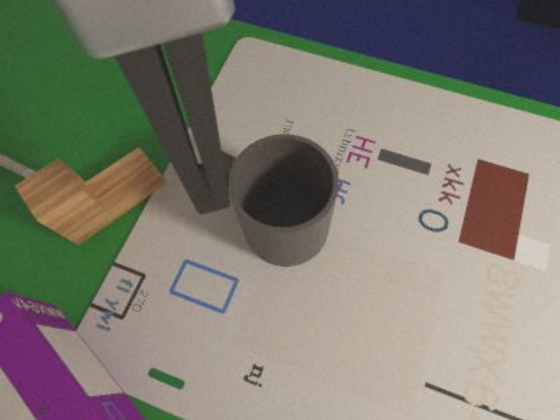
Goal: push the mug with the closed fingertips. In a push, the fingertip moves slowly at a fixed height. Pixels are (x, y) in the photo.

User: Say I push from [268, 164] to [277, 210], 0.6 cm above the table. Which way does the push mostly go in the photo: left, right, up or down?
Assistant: down

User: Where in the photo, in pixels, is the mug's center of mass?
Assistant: [278, 205]

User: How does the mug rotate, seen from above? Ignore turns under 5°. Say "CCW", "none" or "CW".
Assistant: none
